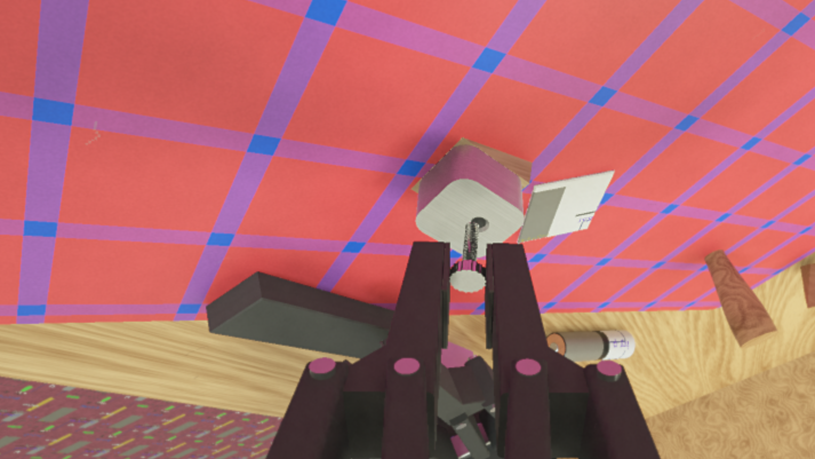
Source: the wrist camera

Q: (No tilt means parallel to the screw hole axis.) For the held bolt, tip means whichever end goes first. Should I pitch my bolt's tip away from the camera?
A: Yes.

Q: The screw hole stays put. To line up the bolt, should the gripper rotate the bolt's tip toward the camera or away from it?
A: Rotate the tip 2.9° away from the camera.

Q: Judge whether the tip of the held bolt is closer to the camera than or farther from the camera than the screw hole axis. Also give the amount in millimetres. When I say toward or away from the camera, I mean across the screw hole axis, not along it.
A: closer, 8 mm

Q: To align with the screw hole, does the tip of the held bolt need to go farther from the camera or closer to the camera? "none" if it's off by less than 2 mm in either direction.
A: farther

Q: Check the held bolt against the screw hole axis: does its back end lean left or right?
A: left

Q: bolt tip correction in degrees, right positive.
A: -3.3

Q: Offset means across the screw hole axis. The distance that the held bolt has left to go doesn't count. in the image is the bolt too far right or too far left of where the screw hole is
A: too far left

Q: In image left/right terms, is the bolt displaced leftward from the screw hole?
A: Yes
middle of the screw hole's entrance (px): [478, 224]
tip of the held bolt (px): [472, 226]
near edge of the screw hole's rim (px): [478, 219]
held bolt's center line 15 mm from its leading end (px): [468, 268]
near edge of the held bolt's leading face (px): [472, 221]
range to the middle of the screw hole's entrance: 18.4 cm
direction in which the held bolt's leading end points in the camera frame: [0.03, -0.79, 0.62]
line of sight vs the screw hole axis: 44.0 deg
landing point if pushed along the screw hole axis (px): [472, 205]
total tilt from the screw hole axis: 4.4 deg
